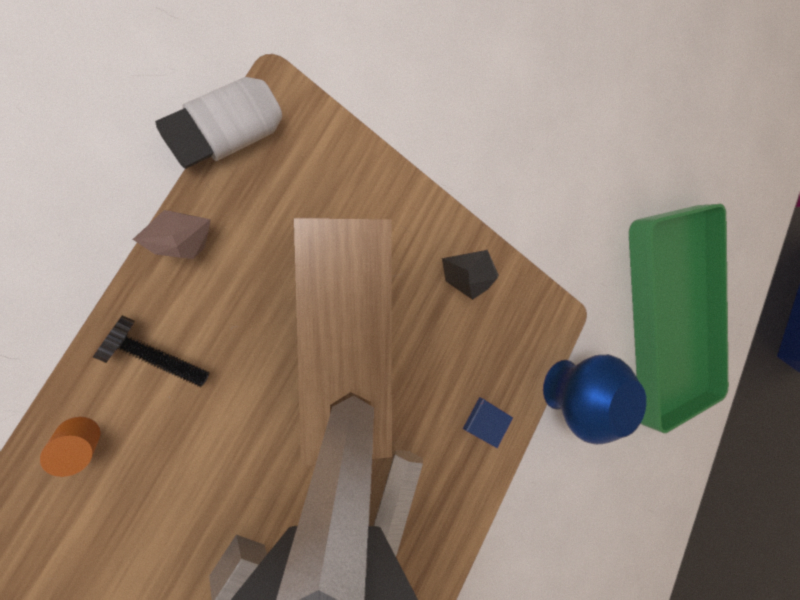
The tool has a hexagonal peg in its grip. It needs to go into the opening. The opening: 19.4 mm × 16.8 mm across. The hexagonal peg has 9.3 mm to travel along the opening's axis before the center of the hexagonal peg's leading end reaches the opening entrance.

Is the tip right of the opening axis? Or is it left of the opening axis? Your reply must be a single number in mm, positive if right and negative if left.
0.5
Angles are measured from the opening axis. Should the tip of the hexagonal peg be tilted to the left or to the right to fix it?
The tip should be tilted to the left.
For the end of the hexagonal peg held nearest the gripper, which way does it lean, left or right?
left
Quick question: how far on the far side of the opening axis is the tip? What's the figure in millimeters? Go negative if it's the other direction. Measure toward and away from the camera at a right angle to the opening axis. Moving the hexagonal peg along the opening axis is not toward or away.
-2.1
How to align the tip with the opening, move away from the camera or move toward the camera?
Away
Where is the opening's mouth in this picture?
(350,414)
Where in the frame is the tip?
(353,418)
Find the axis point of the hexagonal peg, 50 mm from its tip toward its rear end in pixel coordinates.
(340,495)
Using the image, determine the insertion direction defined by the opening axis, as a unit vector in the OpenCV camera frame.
[-0.21, -0.11, 0.97]
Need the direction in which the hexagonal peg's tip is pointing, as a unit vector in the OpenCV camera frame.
[-0.05, -0.14, 0.99]
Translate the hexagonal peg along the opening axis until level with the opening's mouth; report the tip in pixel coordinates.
(350,409)
